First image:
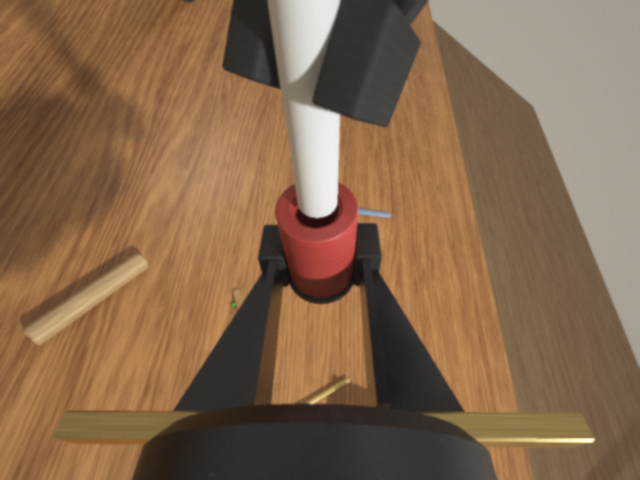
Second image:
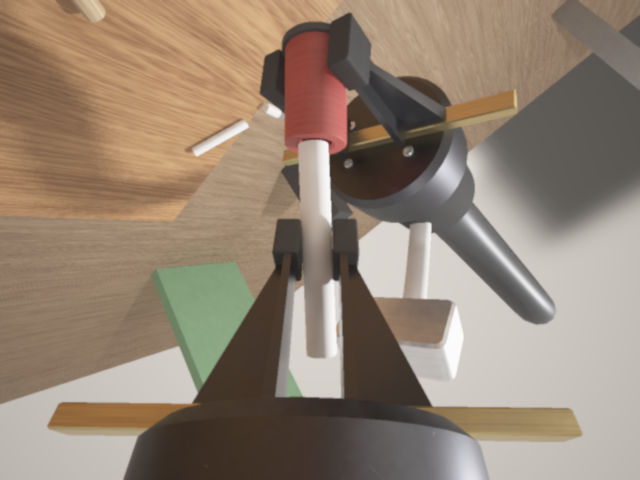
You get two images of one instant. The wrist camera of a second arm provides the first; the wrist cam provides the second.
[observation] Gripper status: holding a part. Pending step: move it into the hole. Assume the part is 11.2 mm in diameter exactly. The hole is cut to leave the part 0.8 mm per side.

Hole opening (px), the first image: [316, 207]
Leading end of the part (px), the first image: [317, 201]
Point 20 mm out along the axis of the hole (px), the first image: [312, 151]
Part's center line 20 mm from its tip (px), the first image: [314, 148]
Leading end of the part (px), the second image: [313, 145]
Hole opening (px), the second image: [315, 145]
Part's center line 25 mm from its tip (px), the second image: [315, 211]
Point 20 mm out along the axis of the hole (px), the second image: [315, 197]
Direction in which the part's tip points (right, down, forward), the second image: [-0.04, -1.00, 0.03]
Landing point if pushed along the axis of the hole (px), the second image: [313, 143]
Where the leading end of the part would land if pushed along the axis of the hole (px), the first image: [317, 202]
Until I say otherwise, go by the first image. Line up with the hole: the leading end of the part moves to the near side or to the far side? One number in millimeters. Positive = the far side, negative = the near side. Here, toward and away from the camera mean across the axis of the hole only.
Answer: -1.8
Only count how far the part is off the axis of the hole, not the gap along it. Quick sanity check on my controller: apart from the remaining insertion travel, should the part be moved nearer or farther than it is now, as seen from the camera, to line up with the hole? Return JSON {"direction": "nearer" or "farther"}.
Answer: {"direction": "nearer"}
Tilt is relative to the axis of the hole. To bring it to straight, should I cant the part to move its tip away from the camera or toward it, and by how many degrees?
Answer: Tip toward the camera, 3.2°
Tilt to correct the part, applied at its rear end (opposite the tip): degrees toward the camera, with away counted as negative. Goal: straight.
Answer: -3.2°
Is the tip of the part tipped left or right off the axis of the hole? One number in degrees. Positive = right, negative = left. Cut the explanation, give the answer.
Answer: -0.6
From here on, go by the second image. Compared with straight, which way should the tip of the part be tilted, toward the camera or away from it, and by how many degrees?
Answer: Away from the camera, 2.0°
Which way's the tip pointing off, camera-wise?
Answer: Toward the camera.
